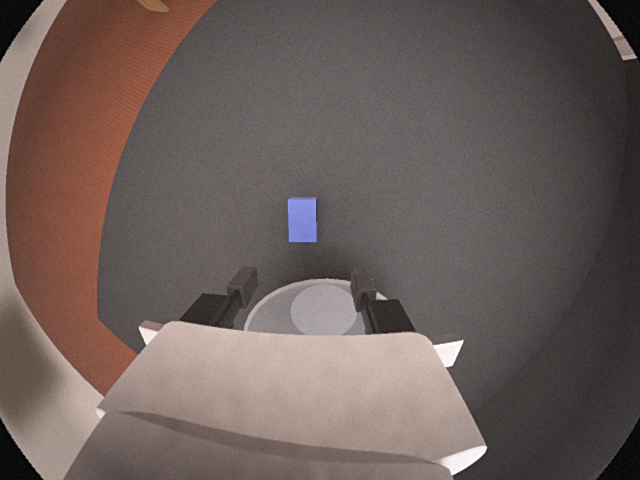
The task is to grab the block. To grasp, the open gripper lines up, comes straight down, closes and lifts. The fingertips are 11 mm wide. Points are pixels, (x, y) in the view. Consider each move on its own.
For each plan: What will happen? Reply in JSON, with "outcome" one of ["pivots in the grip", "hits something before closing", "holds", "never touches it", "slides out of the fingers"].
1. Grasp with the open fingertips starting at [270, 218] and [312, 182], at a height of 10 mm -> {"outcome": "slides out of the fingers"}
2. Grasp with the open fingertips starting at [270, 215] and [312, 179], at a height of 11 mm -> {"outcome": "slides out of the fingers"}
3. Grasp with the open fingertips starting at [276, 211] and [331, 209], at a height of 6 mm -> {"outcome": "holds"}
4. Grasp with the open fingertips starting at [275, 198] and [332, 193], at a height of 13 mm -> {"outcome": "holds"}
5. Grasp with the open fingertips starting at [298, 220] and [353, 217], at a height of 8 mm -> {"outcome": "hits something before closing"}
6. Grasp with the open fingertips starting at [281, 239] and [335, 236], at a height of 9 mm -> {"outcome": "holds"}
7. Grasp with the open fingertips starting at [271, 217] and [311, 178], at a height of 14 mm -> {"outcome": "slides out of the fingers"}
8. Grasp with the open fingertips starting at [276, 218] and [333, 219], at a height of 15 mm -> {"outcome": "holds"}
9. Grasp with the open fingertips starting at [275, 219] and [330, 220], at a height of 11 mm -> {"outcome": "holds"}
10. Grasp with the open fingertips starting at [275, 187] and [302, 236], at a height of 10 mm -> {"outcome": "hits something before closing"}
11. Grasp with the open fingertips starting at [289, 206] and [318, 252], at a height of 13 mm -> {"outcome": "hits something before closing"}
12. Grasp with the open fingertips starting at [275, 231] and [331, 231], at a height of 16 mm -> {"outcome": "holds"}
